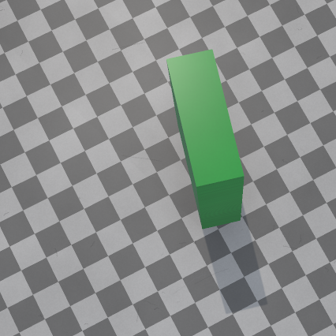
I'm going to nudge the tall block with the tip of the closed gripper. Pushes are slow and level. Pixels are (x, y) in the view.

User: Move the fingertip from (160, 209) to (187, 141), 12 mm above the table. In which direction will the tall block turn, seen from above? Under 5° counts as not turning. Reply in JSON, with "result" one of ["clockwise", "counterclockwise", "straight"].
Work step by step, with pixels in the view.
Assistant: In the view, it goes mostly up.
The center of mass is at (206, 147). Projected to the push's height, it's at (208, 165).
The push's line passes left of the center of mass.
Pushing up, left of the center of mass, turns it clockwise.
Answer: {"result": "clockwise"}
